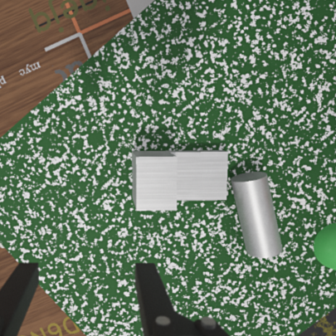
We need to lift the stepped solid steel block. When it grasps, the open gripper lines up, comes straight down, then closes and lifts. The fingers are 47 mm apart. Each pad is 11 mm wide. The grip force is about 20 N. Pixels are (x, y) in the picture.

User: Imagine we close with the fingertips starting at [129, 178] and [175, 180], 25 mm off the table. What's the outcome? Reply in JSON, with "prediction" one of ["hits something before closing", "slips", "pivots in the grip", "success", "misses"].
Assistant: {"prediction": "success"}
